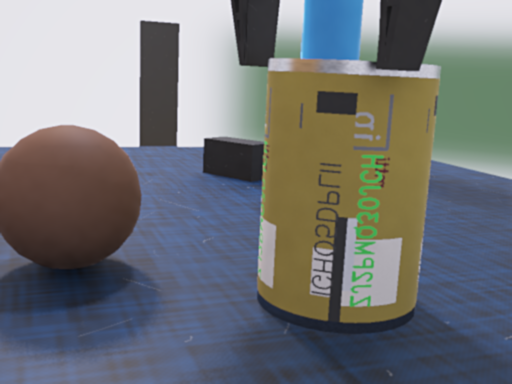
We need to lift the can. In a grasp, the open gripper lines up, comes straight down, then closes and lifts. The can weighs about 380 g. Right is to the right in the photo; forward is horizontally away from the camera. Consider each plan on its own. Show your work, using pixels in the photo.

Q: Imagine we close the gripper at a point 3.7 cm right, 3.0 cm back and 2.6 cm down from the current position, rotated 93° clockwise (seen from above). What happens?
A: Open fingertips: (326, 142) and (487, 138)
Their height above the table: 8.1 cm
Way in: clear.
The fingers overlap it by 2.9 cm from their tips.
They meet a corner or a slope.
That's too steep for friction to hold.
Answer: It slips out as the fingers close.

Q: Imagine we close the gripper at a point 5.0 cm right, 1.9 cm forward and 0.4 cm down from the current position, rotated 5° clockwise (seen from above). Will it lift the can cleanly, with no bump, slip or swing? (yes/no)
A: Open fingertips: (359, 78) and (497, 85)
Their height above the table: 10.3 cm
Way in: clear.
The fingers overlap it by 0.7 cm from their tips.
They meet a corner or a slope.
That's too steep for friction to hold.
Answer: no

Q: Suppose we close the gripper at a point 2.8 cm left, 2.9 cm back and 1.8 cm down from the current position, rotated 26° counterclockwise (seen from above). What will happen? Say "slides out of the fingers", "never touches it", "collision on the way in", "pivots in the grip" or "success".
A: Open fingertips: (160, 104) and (354, 120)
Their height above the table: 8.9 cm
Way in: clear.
Between the pads: nothing. They close 0.6 cm to the side of it.
Answer: never touches it
